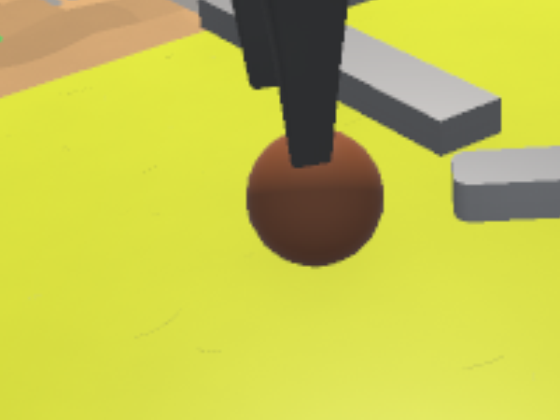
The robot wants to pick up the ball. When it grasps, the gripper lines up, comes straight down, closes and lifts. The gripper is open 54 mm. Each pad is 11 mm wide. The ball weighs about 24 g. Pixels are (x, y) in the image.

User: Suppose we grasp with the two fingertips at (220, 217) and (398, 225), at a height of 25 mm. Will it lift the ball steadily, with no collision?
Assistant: No.
